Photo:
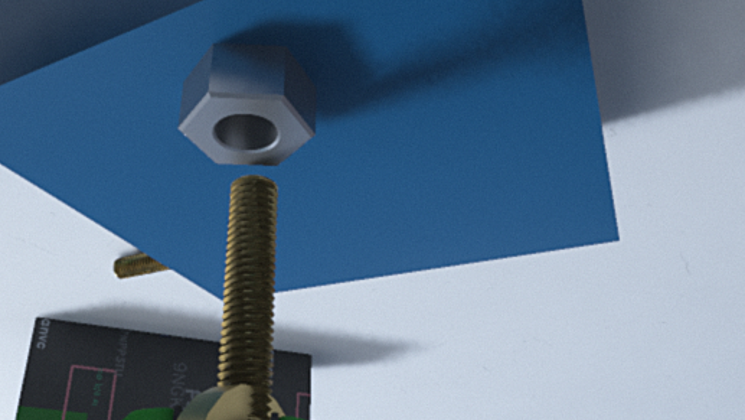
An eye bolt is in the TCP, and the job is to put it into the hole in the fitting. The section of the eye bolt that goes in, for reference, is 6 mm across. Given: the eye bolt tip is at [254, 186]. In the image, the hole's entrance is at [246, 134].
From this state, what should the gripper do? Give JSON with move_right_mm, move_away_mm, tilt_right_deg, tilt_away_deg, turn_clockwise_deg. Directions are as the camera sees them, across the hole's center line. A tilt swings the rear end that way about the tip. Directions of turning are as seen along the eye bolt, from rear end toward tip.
{"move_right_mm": -1.4, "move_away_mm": -8.6, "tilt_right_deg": -1, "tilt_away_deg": 1, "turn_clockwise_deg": 0}
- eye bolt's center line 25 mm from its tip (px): [244, 387]
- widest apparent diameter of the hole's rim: 63 px
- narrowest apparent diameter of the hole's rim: 37 px
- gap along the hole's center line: 0.0016 m
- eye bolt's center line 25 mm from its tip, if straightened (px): [241, 388]
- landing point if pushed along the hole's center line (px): [255, 175]
